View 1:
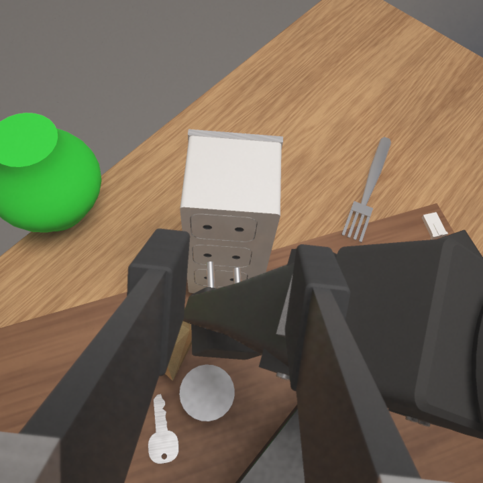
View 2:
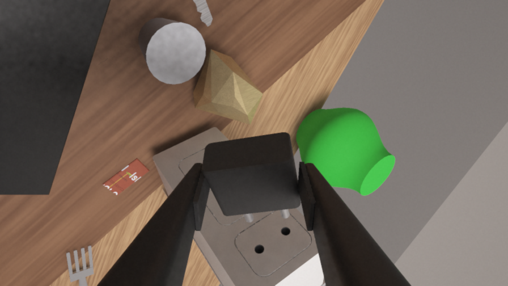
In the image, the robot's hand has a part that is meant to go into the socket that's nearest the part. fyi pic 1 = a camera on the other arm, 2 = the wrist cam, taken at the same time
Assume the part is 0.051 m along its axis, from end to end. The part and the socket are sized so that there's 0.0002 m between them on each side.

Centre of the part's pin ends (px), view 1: (223, 265)
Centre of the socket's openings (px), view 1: (223, 228)
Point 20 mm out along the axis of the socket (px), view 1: (221, 258)
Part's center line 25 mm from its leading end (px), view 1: (226, 307)
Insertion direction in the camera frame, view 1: [0.05, -0.89, 0.45]
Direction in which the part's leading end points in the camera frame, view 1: [-0.07, -0.91, 0.41]
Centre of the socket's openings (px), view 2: (272, 240)
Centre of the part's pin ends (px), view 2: (267, 217)
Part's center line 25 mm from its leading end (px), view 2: (258, 189)
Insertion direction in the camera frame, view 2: [0.08, 0.73, 0.68]
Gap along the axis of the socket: 23.6 mm
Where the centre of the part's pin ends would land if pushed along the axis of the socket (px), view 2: (269, 240)
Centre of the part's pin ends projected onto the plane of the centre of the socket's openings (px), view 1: (226, 229)
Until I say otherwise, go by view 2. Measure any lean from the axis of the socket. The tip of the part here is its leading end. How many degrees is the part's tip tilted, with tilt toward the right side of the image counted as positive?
7.3°
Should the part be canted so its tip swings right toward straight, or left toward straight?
Left
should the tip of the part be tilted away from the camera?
no
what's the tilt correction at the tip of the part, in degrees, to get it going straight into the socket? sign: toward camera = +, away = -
+1.6°
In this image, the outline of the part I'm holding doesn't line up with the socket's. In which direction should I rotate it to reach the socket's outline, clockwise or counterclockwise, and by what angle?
Counterclockwise, 34.8°.
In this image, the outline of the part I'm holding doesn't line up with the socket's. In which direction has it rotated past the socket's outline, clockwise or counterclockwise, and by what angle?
Clockwise, 34.8°.
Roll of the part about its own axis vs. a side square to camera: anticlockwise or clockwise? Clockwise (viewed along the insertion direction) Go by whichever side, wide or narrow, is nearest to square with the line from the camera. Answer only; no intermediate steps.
Clockwise
